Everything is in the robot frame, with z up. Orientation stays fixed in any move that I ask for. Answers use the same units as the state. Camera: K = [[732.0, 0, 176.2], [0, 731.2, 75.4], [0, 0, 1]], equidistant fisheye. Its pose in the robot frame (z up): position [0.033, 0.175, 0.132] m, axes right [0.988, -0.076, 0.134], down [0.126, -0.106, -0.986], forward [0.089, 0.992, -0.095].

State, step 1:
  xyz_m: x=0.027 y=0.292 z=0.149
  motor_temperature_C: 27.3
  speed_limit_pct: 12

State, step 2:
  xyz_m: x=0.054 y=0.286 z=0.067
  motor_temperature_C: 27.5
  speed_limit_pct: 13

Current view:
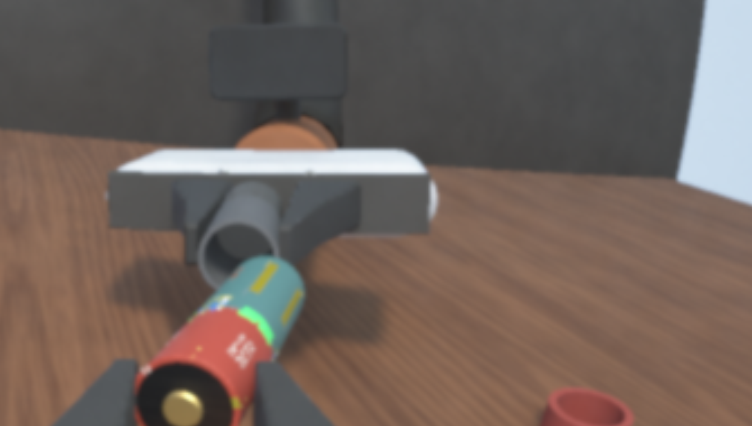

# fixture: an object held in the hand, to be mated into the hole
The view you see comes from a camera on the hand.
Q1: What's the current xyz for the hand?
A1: x=0.054 y=0.286 z=0.067

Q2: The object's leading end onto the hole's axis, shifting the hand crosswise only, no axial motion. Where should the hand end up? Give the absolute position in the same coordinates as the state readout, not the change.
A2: x=0.045 y=0.288 z=0.066

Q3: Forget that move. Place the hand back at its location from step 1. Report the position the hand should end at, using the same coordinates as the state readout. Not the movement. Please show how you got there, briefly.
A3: Now at x=0.054 y=0.286 z=0.067
Move by x=-0.027 y=0.006 z=0.082
x: 0.054 - 0.027 = 0.027
y: 0.286 + 0.006 = 0.292
z: 0.067 + 0.082 = 0.149
=> x=0.027 y=0.292 z=0.149
